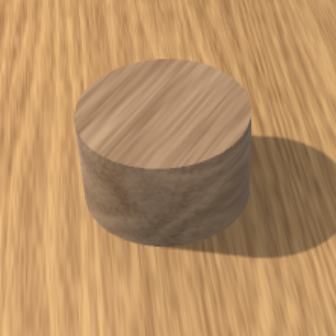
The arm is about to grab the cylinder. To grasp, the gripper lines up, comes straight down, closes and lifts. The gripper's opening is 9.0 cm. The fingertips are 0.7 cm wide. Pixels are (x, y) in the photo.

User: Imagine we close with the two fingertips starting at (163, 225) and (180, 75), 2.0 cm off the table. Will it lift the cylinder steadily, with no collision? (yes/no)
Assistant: yes
